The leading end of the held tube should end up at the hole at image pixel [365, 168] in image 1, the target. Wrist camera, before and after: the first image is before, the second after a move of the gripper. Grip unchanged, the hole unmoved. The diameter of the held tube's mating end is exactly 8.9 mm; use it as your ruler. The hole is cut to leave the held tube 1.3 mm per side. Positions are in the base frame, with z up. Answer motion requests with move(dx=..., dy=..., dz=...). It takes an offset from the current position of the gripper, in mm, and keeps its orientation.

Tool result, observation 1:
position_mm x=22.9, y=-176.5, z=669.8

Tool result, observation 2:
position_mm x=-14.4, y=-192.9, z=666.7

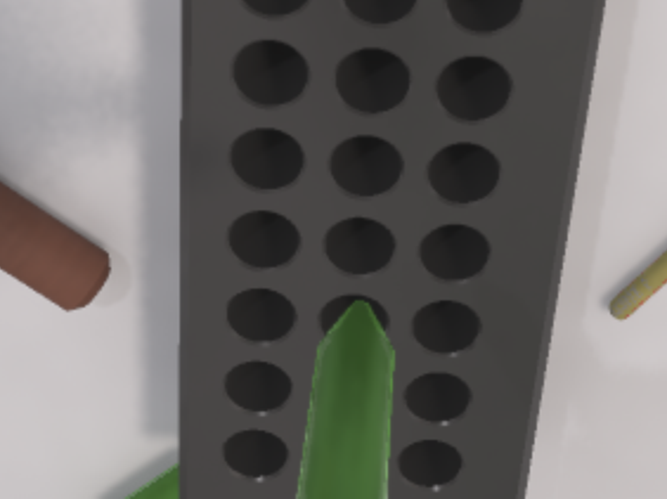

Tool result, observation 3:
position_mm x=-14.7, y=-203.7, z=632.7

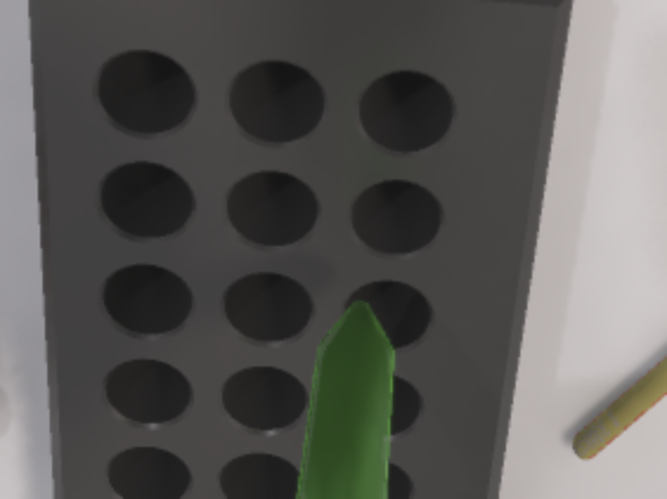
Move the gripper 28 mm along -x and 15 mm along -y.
move(dx=-28.0, dy=-15.0, dz=0.0)

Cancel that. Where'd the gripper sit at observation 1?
x=22.9, y=-176.5, z=669.8

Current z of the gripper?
632.7 mm
